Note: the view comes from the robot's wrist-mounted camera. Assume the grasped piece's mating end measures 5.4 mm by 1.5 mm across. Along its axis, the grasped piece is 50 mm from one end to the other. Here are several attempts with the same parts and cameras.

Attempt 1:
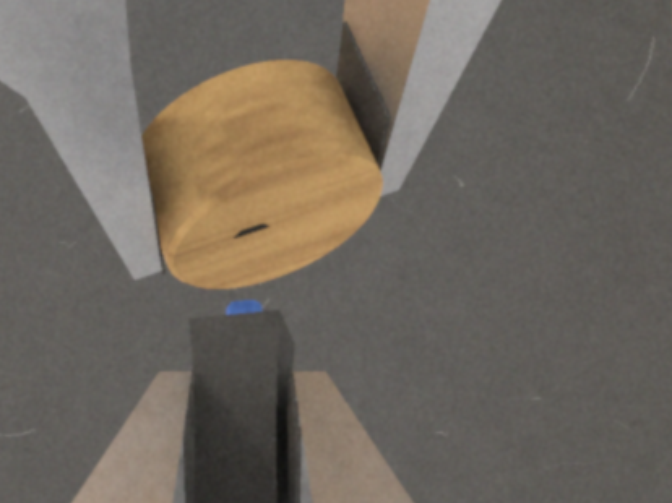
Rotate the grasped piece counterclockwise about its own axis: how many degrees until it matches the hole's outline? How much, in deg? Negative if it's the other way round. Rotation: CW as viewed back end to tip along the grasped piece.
-12

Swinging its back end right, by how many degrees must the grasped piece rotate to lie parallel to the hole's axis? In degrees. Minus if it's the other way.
20

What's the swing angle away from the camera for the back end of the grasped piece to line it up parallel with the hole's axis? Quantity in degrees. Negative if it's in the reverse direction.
5
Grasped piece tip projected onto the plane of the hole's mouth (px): x=218, y=242
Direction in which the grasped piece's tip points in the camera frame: [0.00, -0.95, 0.32]

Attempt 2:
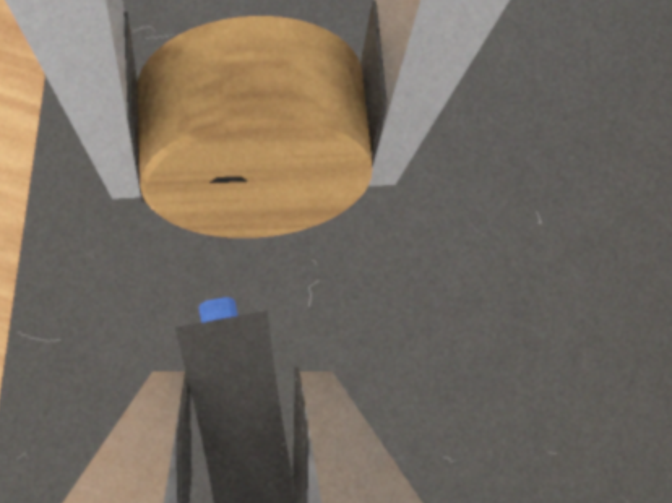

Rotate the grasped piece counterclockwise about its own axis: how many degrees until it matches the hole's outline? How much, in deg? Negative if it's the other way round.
-3

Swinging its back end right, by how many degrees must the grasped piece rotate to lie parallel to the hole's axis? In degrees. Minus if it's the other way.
-7

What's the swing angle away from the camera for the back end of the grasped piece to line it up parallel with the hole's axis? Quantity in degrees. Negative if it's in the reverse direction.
-6
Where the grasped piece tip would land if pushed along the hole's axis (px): x=209, y=180
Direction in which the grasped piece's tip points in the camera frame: [-0.18, -0.97, 0.18]

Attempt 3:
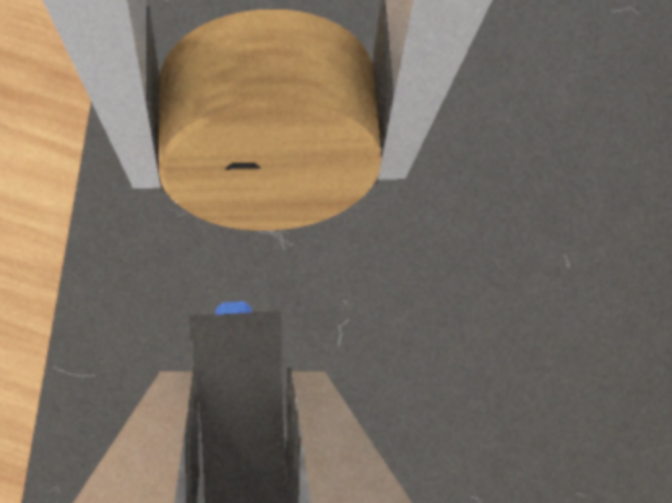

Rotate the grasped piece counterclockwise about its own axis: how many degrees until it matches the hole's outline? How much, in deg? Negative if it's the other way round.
0

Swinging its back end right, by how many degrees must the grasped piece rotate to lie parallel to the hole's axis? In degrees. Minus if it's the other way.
-2

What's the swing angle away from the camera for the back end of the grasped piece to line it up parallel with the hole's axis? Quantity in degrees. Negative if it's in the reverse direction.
1
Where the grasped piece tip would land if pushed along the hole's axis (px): x=229, y=161
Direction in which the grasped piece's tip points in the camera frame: [-0.06, -0.93, 0.37]

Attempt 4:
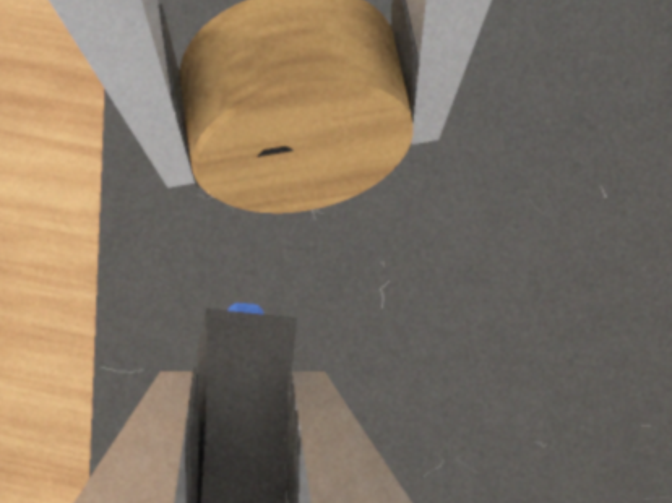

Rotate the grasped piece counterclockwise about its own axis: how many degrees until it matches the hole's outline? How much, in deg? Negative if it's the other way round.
14

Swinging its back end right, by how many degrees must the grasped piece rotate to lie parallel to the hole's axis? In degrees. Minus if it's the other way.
9

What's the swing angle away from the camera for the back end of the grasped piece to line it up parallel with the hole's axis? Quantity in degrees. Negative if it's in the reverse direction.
6
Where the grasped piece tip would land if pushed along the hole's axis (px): x=224, y=159
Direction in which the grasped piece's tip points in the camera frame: [0.03, -0.91, 0.40]
